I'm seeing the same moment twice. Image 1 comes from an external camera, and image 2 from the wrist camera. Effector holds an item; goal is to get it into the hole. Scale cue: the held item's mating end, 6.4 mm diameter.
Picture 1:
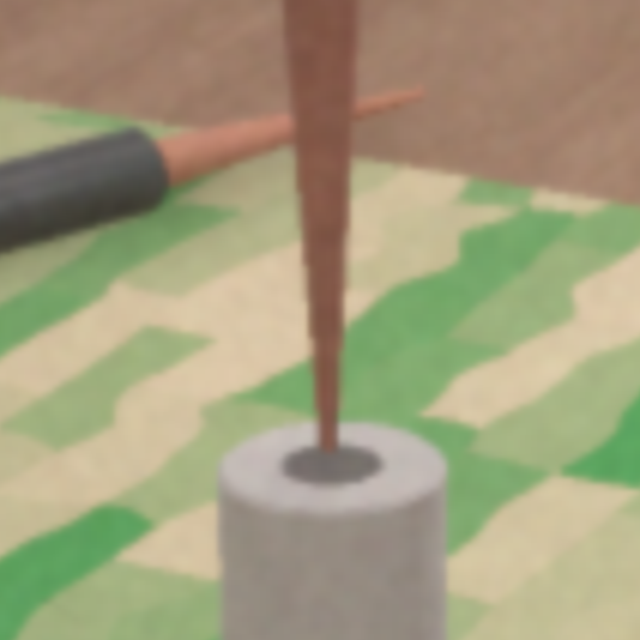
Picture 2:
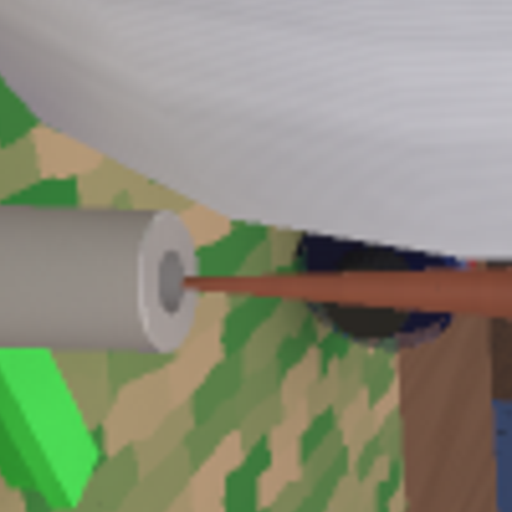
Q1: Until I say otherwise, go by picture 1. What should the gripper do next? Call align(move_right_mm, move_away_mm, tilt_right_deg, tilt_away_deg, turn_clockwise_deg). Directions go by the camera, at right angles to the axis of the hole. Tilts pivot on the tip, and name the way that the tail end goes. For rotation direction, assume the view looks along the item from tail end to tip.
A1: align(0.2, 0.0, 0, 0, 0)

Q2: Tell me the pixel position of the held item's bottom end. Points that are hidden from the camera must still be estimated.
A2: [328, 447]

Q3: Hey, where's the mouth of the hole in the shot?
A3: [331, 464]

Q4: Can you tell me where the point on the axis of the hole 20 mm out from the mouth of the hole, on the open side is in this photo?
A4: [327, 187]

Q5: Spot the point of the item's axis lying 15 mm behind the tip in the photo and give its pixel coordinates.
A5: [324, 240]

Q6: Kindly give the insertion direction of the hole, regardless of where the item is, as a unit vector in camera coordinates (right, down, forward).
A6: [-0.01, 0.95, 0.30]

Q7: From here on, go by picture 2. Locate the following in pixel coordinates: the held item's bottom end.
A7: [183, 283]

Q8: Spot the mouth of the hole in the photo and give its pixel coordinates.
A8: [171, 281]

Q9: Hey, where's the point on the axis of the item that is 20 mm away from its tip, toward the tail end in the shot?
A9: [368, 288]

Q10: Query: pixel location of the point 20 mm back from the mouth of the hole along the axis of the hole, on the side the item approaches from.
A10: [356, 287]

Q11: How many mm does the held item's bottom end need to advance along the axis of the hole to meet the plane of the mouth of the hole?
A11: 1.3 mm

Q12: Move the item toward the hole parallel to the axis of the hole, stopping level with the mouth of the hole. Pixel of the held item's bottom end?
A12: [172, 283]

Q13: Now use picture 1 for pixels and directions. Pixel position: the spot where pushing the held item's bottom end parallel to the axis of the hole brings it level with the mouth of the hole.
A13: [328, 464]
